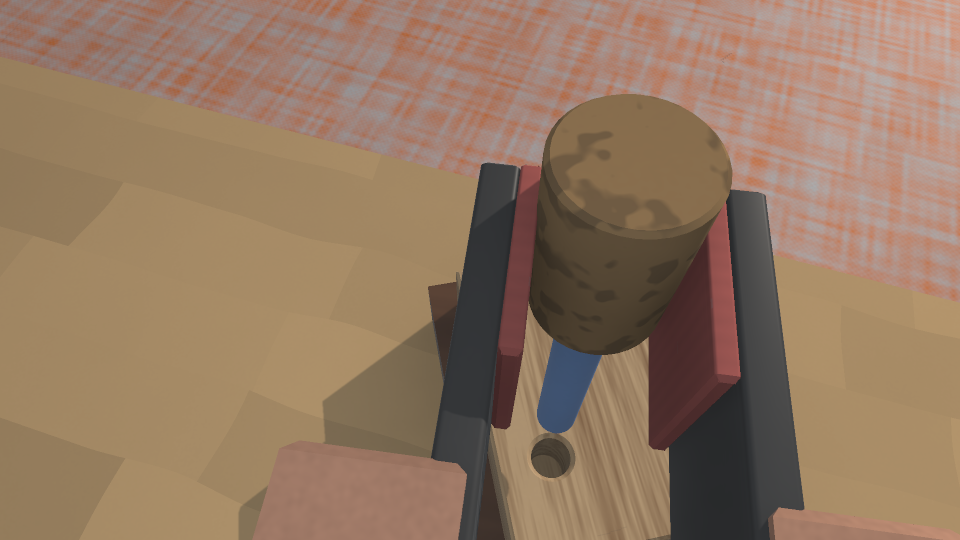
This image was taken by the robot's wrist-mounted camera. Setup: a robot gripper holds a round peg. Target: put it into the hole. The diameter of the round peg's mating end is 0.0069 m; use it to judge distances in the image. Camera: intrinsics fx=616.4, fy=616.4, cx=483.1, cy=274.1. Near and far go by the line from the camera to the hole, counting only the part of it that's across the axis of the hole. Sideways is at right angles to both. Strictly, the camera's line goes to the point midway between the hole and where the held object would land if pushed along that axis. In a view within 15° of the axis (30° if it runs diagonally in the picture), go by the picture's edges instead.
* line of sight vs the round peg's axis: 18°
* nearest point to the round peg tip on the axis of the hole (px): (556, 445)
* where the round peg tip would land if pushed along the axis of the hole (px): (551, 427)
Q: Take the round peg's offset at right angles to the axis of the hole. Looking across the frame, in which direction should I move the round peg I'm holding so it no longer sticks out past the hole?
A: To the right.
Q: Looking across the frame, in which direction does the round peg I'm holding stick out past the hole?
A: To the left.
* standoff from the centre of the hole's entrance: 8.3 mm
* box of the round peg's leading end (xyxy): [536, 395, 575, 433]
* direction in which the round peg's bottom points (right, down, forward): [0.00, 0.50, 0.86]
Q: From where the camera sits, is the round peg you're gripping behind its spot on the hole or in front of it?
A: Behind
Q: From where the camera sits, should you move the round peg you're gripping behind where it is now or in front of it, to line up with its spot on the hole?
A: In front
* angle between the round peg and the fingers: 90°
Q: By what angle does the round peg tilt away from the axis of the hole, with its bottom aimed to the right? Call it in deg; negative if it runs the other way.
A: 1
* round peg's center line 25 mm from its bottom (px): (573, 361)
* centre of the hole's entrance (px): (551, 456)
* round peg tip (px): (556, 414)
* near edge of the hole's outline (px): (543, 475)
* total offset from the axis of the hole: 5.5 mm
